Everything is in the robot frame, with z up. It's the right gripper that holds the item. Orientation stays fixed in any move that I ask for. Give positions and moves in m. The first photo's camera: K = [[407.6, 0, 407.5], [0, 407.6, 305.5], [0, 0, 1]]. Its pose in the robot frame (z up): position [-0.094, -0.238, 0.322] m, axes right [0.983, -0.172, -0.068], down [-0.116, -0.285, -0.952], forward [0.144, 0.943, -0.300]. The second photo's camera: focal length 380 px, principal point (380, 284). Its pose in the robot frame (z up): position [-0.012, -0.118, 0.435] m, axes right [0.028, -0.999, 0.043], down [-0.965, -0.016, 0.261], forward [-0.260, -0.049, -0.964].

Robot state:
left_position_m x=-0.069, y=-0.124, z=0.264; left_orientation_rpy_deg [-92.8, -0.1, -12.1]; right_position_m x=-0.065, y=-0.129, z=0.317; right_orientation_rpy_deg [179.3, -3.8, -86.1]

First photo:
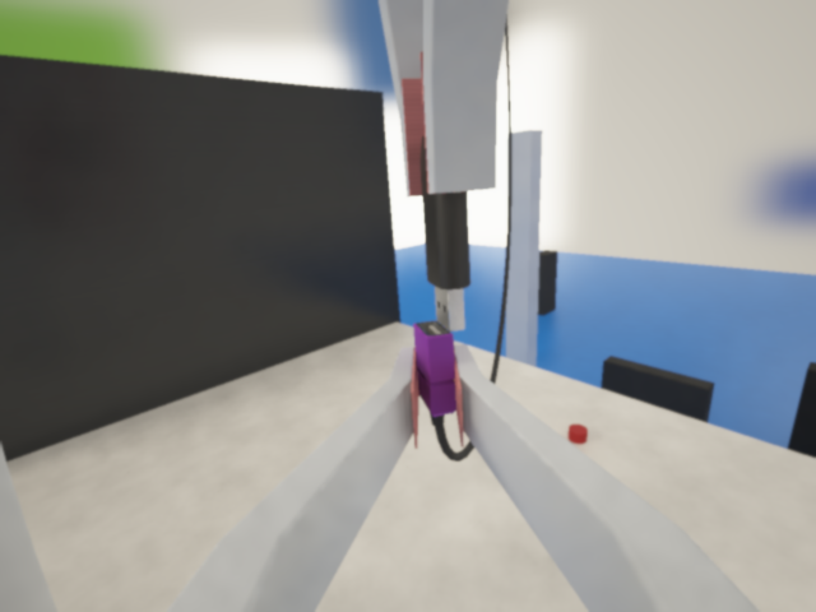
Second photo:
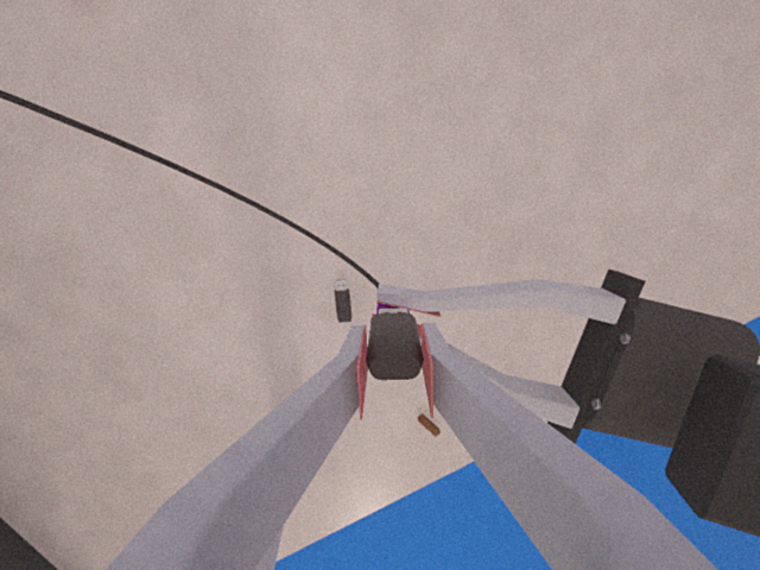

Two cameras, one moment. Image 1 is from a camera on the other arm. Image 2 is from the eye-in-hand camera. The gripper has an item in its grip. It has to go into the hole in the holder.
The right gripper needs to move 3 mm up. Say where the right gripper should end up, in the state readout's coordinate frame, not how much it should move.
x=-0.065, y=-0.129, z=0.320
